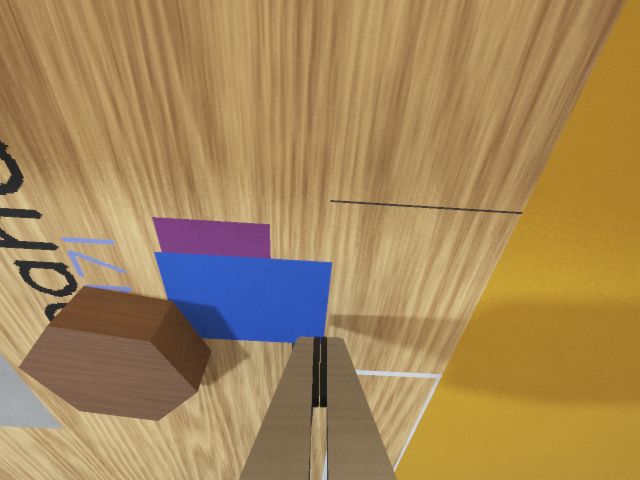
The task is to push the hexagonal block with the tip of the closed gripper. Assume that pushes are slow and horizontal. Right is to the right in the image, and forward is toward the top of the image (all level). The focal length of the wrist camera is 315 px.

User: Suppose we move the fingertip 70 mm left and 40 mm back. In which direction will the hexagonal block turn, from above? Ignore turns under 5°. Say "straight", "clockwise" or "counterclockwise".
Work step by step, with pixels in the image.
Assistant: The push goes from [320, 341] to [172, 394].
In the image, it goes mostly left.
The center of mass is at [123, 358]. Projected to the push's height, it's at [120, 364].
The push's line passes below the center of mass.
Pushing left, below the center of mass, turns it clockwise.
Answer: clockwise

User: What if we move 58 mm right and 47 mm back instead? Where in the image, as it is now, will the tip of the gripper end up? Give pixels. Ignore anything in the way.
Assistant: [439, 404]

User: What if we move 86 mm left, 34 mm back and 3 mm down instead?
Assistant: [137, 380]

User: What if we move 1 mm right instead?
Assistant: [323, 341]
